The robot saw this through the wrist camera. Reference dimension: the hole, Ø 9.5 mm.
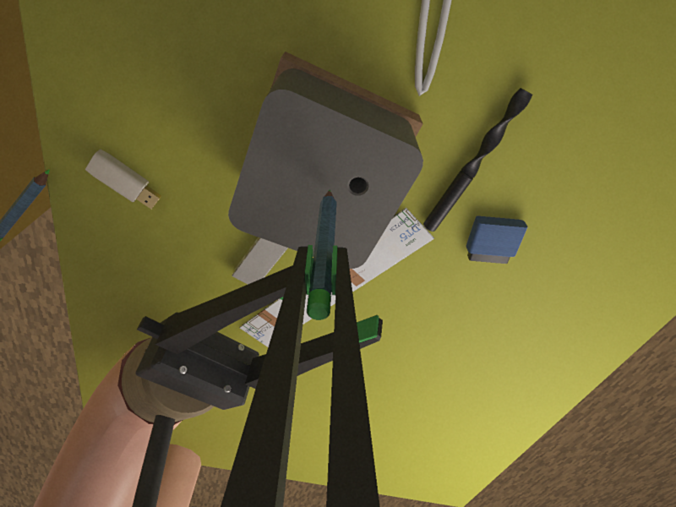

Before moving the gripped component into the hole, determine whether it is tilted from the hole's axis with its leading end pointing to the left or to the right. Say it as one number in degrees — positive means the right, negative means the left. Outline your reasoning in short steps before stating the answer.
Leading end at (329, 190)
50 mm back along its center line: (324, 244)
If it were straight, that would be at (324, 244)
The difference has a component of 0.0 px to the right
At about 2.32 px/mm, that's 0.0 / 2.32 = 0.0 mm
Its tail end leans asin(0.0 / 50) = 0° that way
So: 0
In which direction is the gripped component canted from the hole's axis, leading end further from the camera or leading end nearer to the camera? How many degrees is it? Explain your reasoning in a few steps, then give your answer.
If it were straight, the gripped component would be seen about 28° from end-on
It's seen about 28° from end-on
Its tail end leans 28 - 28 = 0°
So: 0 deg
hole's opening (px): (358, 186)
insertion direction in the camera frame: [0.03, -0.59, 0.81]
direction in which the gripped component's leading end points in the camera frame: [0.03, -0.59, 0.81]
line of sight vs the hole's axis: 27 deg
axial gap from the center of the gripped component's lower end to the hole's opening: 1.4 mm
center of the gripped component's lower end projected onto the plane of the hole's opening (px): (329, 189)
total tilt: 0 deg
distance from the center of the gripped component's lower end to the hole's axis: 15.1 mm
